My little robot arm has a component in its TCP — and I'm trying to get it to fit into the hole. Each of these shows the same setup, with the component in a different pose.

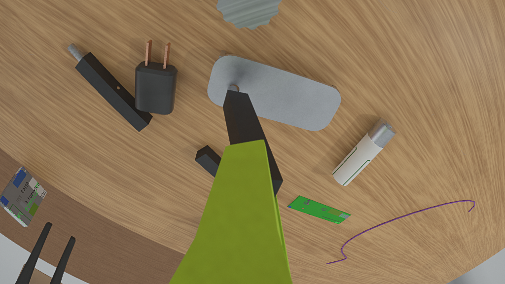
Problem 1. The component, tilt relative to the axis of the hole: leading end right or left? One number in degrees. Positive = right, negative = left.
-10
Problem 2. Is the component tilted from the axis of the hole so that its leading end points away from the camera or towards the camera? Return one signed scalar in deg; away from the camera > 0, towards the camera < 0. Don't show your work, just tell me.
5
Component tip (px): [232, 89]
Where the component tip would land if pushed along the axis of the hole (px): [232, 88]
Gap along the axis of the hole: 2.0 mm

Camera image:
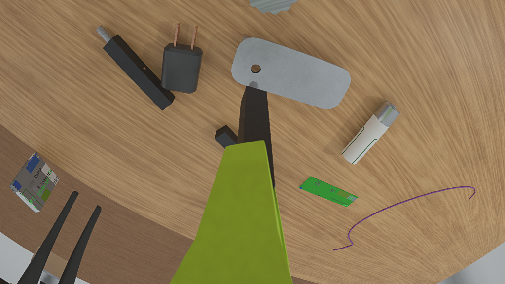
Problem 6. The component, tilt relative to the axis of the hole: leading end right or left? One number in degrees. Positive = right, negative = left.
0
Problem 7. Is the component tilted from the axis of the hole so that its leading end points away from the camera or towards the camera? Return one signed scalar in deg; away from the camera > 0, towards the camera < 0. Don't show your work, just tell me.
0
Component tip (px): [253, 85]
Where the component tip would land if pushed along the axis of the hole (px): [253, 71]
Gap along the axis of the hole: 23.2 mm

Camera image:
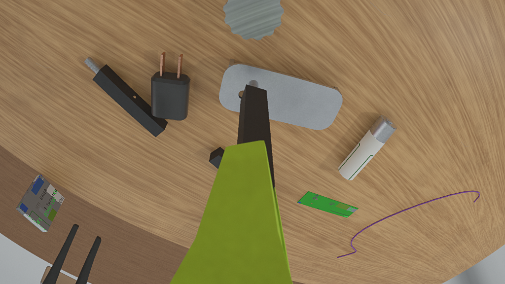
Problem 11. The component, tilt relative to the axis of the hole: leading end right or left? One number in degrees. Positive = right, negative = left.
0
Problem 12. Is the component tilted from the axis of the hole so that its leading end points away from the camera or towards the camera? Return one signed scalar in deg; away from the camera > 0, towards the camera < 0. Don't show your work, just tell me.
0
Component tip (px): [253, 84]
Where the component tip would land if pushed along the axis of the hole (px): [253, 76]
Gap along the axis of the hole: 11.8 mm

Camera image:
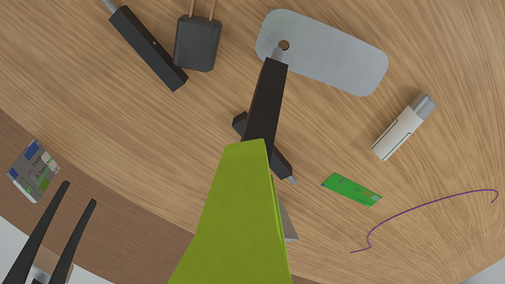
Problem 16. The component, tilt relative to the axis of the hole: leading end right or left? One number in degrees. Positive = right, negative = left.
12
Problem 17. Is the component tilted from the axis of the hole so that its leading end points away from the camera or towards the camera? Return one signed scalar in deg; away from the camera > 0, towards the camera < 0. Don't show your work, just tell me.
-16
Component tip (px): [277, 51]
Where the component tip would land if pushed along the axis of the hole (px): [277, 45]
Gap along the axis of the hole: 11.9 mm

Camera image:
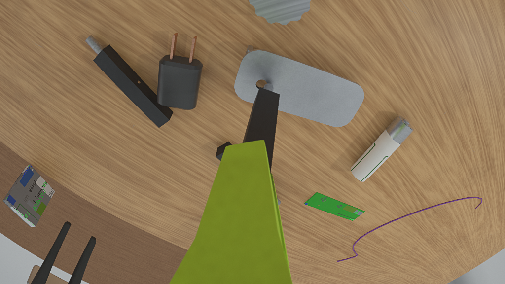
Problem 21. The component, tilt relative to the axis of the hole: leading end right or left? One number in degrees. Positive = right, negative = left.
8
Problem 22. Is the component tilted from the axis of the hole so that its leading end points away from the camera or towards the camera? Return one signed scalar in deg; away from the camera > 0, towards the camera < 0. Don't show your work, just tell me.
2
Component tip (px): [268, 87]
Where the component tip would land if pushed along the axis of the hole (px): [268, 85]
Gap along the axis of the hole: 3.0 mm

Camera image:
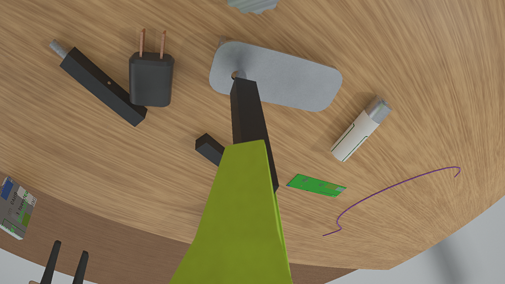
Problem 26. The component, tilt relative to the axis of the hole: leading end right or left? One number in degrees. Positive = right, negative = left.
1
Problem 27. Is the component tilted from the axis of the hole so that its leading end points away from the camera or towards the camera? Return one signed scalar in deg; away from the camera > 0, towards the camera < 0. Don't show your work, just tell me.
1
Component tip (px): [241, 74]
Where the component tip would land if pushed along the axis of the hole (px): [241, 74]
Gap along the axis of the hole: 0.2 mm

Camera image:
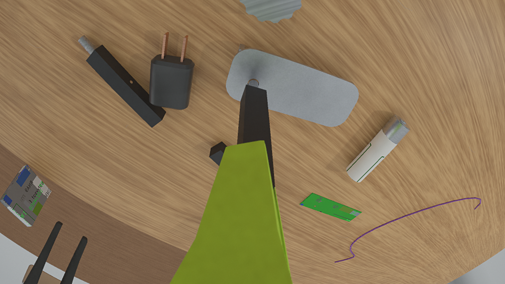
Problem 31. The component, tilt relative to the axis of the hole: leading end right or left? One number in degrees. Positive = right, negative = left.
0
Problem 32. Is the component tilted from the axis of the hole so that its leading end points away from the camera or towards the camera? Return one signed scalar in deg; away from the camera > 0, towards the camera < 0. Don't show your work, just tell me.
0
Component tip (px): [253, 84]
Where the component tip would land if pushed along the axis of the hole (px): [253, 83]
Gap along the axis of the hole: 0.6 mm

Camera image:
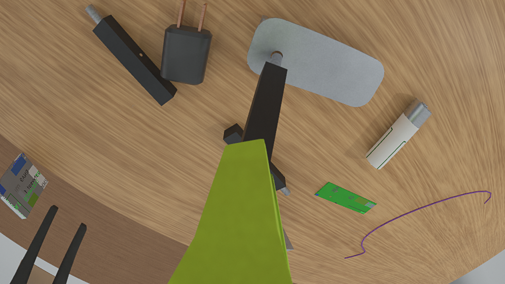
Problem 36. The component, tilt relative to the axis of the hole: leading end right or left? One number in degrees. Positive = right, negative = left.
15
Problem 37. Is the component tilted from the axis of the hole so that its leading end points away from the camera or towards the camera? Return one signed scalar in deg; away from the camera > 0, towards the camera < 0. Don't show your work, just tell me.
-12
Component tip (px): [277, 57]
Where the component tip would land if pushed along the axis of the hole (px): [276, 56]
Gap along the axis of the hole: 1.6 mm
